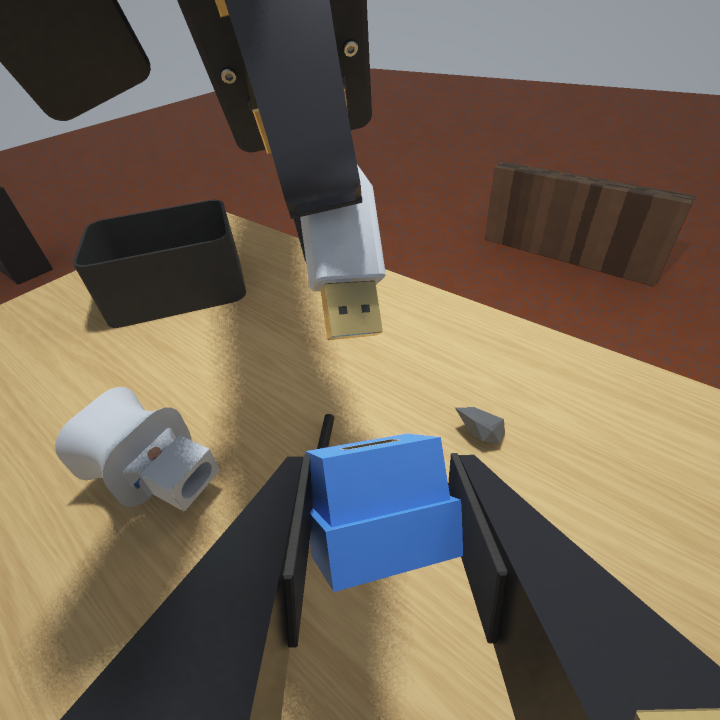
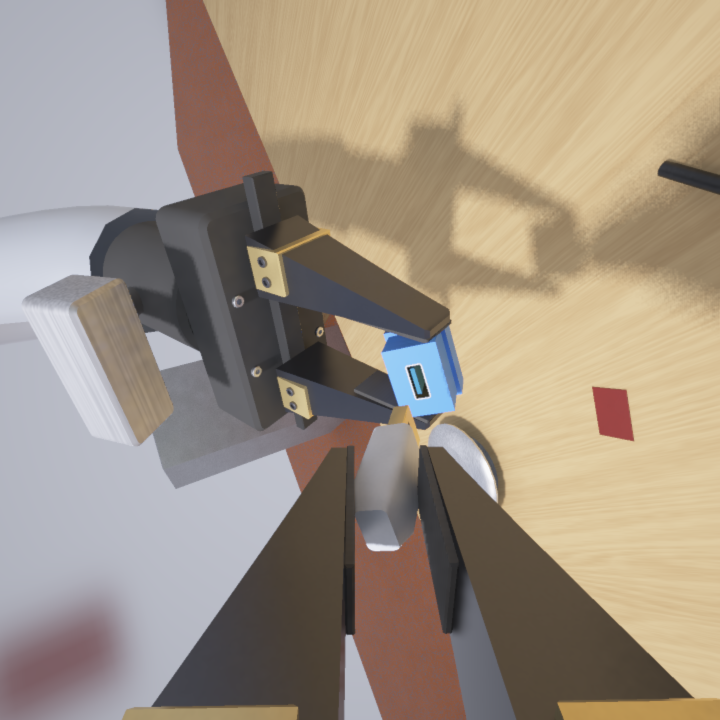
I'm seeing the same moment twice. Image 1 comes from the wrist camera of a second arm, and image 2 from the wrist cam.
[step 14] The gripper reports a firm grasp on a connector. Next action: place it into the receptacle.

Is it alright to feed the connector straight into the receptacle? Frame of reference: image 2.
Yes. It's lined up and straight, so push it straight in.

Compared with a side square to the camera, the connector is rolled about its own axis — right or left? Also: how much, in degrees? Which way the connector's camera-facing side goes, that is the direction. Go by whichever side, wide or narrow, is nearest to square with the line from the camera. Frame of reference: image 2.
29.0° left

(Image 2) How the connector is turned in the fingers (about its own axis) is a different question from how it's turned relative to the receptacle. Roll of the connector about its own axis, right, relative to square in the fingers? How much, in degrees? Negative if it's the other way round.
-18.9

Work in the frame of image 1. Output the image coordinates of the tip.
(355, 336)

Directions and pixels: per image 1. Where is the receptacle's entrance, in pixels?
(370, 444)

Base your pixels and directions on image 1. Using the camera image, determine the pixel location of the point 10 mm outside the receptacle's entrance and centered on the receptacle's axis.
(363, 399)

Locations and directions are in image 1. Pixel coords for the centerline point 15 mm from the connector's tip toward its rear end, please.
(345, 271)

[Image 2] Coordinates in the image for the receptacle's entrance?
(418, 382)

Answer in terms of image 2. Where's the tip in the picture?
(407, 423)

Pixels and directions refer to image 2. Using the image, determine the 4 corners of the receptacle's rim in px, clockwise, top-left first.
(406, 366), (420, 364), (430, 396), (416, 399)

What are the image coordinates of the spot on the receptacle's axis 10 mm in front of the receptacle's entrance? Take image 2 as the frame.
(413, 397)

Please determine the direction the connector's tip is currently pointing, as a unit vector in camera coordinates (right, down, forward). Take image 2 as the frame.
[0.25, -0.44, 0.86]

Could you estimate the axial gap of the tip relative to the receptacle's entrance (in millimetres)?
24

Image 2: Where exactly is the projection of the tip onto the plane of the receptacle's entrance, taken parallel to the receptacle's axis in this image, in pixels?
(418, 382)

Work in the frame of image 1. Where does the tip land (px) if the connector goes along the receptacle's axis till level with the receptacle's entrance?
(370, 444)
